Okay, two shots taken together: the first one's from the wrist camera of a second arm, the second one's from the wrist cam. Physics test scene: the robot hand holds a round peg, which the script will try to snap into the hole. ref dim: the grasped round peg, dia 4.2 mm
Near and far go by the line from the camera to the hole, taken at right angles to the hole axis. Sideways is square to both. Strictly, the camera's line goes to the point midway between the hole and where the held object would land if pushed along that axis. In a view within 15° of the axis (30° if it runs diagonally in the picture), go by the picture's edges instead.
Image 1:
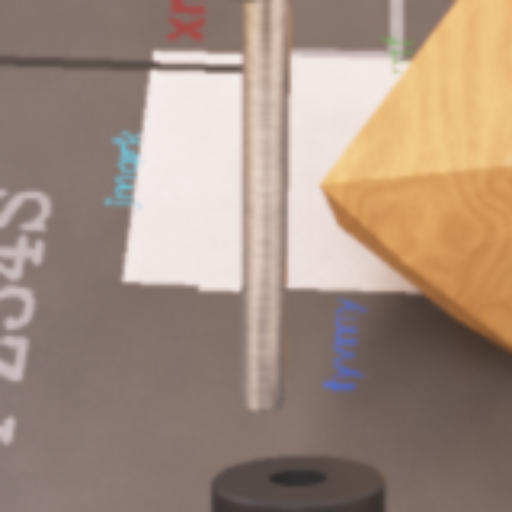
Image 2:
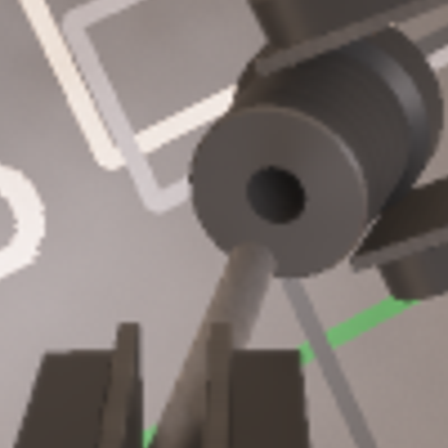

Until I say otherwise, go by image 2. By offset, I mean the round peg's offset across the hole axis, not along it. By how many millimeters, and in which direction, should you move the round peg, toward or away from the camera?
3 mm toward the camera
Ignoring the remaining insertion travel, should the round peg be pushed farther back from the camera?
No.
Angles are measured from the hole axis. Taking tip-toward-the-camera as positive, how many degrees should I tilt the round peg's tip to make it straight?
14 degrees
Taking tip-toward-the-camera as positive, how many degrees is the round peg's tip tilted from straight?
-14 degrees
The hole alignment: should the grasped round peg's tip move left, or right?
left
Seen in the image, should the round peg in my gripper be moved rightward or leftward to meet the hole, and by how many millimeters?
Leftward, 2 mm
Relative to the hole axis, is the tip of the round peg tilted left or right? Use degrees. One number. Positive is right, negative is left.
-5
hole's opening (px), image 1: (298, 478)
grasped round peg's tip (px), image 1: (263, 403)
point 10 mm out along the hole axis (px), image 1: (295, 376)
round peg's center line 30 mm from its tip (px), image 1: (266, 93)
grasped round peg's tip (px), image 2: (252, 263)
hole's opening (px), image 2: (276, 195)
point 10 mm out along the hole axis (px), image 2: (240, 241)
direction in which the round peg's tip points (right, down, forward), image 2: [0.11, -0.31, 0.94]
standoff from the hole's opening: 7 mm
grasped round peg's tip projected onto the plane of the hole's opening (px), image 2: (276, 231)
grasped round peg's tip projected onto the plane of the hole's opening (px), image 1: (265, 473)
